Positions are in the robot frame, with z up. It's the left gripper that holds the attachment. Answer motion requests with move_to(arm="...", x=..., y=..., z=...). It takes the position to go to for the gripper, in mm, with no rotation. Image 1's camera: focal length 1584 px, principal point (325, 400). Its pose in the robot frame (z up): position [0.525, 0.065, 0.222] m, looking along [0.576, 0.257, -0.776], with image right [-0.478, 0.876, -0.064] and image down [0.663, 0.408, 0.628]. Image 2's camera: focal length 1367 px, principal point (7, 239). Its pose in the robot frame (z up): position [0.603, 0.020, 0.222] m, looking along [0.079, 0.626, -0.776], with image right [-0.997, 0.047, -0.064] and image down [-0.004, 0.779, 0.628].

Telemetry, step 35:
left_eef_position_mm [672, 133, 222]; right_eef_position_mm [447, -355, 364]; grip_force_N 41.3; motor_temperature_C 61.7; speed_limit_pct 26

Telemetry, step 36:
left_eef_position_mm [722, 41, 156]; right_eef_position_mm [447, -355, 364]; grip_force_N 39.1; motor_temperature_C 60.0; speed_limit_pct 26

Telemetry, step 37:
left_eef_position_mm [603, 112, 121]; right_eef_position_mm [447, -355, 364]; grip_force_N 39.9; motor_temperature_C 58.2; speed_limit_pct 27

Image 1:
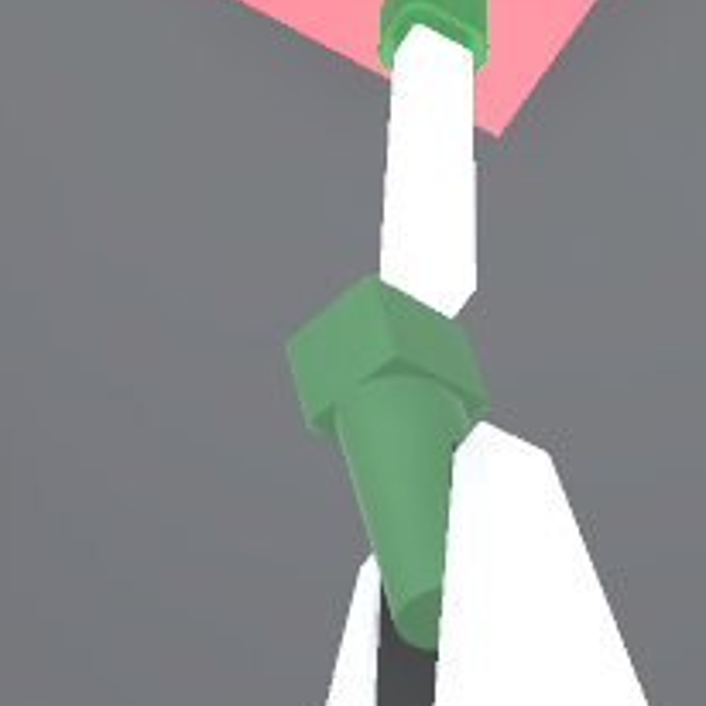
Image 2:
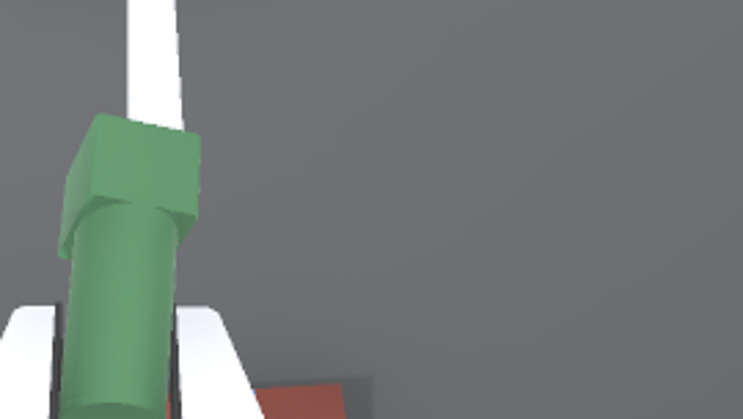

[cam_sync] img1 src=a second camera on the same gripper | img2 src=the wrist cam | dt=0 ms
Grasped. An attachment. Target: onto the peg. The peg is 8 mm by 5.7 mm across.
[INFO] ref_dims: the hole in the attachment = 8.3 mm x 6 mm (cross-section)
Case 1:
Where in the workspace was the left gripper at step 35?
[672, 133, 222]
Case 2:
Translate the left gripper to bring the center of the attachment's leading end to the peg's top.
move_to(arm="left", x=600, y=116, z=115)
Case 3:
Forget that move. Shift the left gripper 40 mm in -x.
move_to(arm="left", x=563, y=112, z=121)
